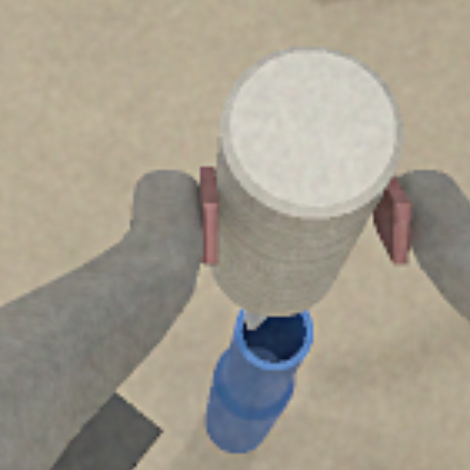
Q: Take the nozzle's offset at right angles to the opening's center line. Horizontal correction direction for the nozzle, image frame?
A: right
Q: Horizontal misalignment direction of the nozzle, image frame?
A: left
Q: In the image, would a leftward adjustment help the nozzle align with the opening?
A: No
